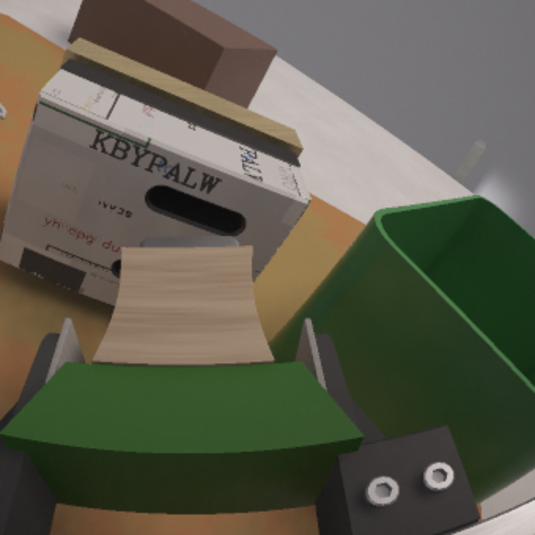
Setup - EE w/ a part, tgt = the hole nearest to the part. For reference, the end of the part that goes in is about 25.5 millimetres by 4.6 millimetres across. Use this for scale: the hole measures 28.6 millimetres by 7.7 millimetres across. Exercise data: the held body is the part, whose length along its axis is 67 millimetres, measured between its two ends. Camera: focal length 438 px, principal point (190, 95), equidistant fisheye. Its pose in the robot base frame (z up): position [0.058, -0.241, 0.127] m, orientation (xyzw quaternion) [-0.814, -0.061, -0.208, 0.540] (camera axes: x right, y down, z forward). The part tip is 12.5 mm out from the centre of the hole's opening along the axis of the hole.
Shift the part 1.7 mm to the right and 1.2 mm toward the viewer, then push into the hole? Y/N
No. Tilt the part's tail end 6° away from the viewer, pivoting on its leading end. Twist it 26° clockwise, as seen from its tail end. Then make that move, and guide it straight in.

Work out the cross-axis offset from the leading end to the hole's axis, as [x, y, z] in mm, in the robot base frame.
[1.1, -0.2, 1.7]

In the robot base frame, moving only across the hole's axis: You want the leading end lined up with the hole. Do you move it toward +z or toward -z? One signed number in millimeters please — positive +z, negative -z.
1.7

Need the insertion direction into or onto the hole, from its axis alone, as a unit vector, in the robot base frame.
[0.17, 0.99, 0.00]

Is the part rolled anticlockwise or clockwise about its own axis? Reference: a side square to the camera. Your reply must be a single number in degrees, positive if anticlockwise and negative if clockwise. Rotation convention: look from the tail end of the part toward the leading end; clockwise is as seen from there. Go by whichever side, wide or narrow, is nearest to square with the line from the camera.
3

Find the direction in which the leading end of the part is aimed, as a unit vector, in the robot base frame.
[0.19, 0.98, -0.10]
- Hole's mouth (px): (196, 212)
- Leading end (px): (189, 243)
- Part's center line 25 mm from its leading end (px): (187, 307)
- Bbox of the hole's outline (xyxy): [148, 188, 243, 234]
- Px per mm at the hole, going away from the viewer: 2.8
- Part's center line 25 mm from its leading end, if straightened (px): (185, 315)
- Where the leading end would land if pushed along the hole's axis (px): (190, 215)
